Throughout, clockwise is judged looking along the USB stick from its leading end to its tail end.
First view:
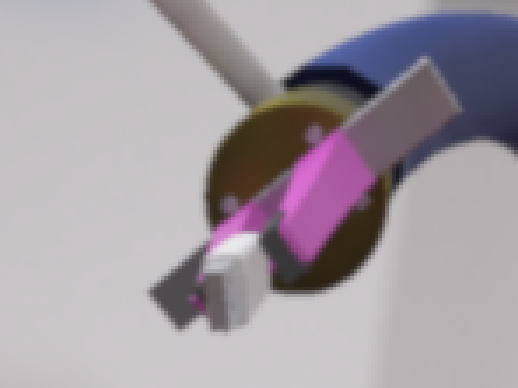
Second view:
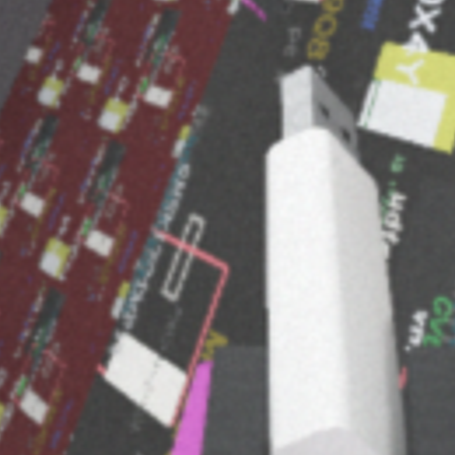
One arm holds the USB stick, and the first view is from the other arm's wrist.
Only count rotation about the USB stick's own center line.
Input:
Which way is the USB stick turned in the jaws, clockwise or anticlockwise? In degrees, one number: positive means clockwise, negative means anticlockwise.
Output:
+31
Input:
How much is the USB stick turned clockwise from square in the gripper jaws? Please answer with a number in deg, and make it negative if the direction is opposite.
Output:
+31
